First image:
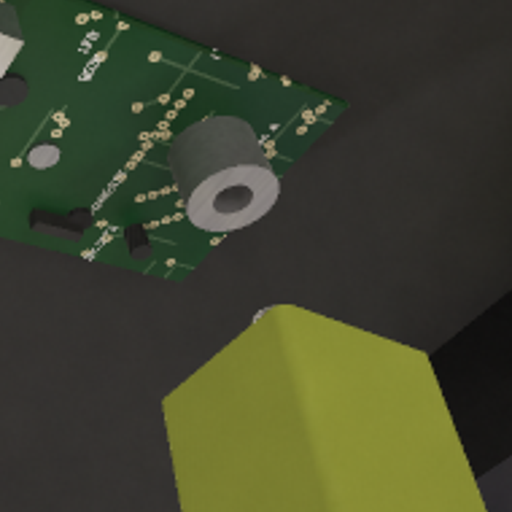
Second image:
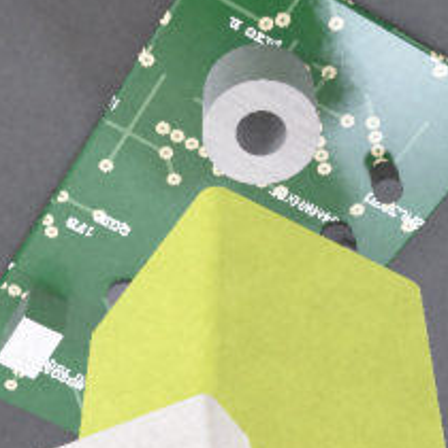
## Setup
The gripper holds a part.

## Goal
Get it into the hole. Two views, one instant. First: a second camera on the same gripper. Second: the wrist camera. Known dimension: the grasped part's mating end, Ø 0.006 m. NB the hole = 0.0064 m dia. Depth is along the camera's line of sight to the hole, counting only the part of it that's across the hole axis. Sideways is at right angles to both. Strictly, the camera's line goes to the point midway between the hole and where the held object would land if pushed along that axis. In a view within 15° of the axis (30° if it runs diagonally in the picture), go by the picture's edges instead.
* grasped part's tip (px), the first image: (273, 316)
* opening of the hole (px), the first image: (233, 199)
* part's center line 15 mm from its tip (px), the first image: (299, 411)
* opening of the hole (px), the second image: (261, 133)
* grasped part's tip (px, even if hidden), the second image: (250, 251)
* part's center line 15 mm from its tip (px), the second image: (251, 348)
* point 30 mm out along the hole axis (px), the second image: (269, 265)
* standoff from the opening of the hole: 24.0 mm
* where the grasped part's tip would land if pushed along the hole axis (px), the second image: (246, 148)
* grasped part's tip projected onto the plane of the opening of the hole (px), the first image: (221, 193)

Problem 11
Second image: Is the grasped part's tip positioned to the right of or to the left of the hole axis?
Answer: left

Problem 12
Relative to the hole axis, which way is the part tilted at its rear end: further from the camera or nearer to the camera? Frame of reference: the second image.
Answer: further

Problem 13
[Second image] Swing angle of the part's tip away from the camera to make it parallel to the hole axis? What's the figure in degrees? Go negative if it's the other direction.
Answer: 7

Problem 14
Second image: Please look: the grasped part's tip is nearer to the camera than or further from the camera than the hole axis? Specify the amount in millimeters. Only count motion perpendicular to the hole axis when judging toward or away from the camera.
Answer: 2.0 mm further

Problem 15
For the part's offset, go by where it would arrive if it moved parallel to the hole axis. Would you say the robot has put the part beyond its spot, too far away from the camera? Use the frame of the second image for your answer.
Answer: Yes

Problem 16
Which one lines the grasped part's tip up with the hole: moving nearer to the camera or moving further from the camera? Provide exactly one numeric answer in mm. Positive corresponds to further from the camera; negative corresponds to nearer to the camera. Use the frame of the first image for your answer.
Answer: 2.5

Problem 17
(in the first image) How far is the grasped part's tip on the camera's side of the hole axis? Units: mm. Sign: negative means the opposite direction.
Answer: 2.5

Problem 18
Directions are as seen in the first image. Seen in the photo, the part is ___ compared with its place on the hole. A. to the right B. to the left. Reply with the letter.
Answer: B

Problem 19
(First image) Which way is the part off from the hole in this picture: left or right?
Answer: left
